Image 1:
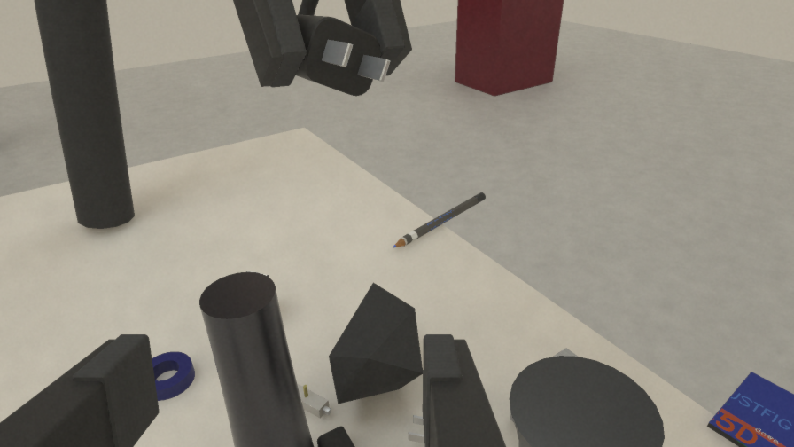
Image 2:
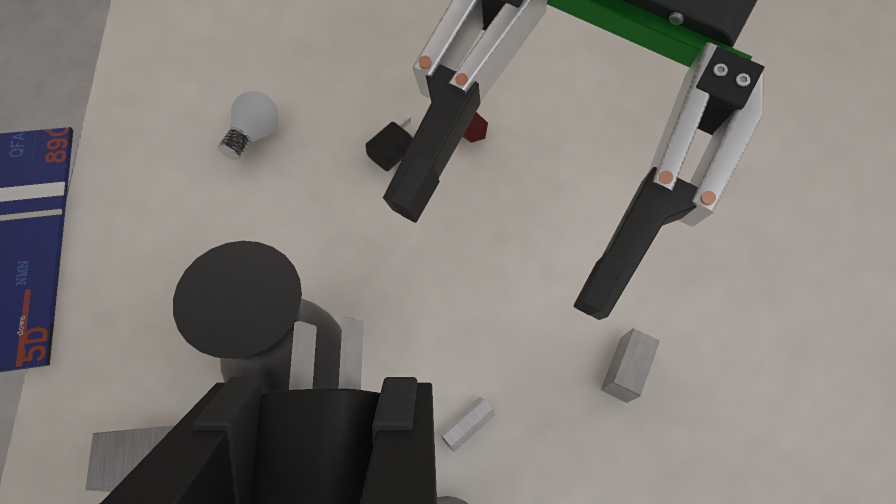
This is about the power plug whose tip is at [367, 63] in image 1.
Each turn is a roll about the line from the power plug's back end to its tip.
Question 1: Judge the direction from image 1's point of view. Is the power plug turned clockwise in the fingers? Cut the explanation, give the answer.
yes
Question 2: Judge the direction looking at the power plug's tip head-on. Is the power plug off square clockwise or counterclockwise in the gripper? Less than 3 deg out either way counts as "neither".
clockwise
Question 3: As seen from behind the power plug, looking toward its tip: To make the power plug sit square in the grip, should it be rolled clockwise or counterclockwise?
clockwise
